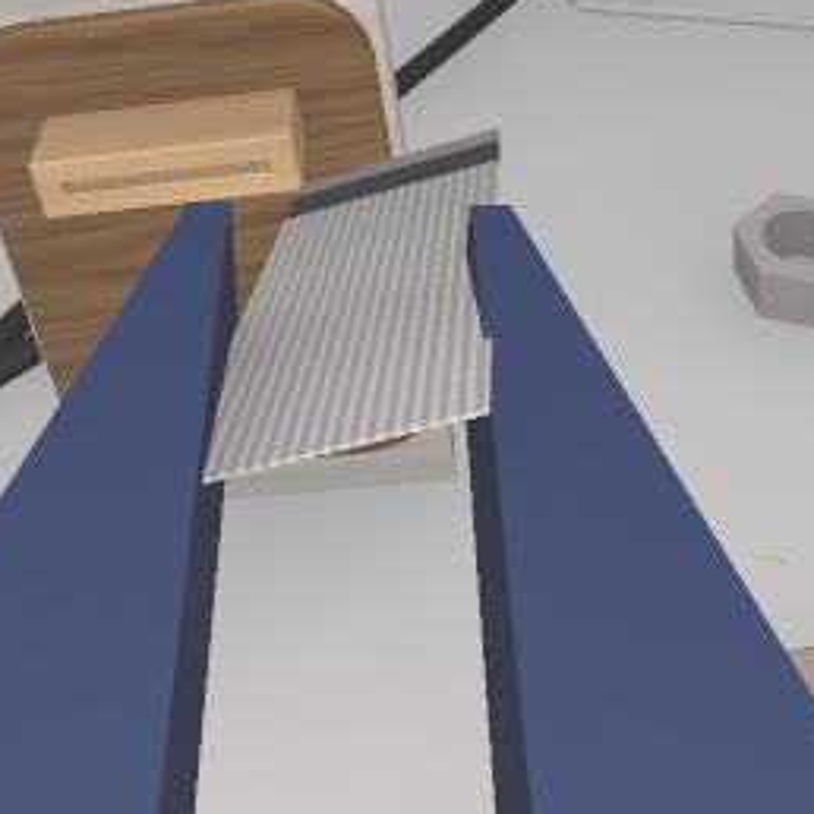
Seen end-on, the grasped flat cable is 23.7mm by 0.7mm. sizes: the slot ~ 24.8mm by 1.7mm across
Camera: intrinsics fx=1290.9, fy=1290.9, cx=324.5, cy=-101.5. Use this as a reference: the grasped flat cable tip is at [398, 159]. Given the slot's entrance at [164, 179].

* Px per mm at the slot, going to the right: 8.6

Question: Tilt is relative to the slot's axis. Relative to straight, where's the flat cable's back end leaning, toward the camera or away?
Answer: It's leaning toward the camera.

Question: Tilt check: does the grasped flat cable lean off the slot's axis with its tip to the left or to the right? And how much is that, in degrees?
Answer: Right, 8 degrees

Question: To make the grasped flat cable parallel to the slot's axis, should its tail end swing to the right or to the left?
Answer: Right
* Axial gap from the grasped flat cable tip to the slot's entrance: 2.2 mm
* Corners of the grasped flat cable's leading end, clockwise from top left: [302, 184], [495, 128], [497, 134], [304, 189]
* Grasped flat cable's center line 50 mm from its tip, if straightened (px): [415, 565]
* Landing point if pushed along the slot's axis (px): [398, 147]

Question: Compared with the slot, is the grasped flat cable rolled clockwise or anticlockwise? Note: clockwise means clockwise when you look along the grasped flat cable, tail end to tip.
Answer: Anticlockwise

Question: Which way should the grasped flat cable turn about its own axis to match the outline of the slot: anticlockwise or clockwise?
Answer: Clockwise

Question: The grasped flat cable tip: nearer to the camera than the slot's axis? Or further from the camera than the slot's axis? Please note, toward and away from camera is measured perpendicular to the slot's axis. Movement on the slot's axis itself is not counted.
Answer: Nearer

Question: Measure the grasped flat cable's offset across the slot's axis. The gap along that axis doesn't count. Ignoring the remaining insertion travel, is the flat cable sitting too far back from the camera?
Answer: No.
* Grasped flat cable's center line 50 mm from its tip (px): [340, 388]

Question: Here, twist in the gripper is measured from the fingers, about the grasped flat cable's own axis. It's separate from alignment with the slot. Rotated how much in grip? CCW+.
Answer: +20°

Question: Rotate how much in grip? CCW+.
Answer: -20°
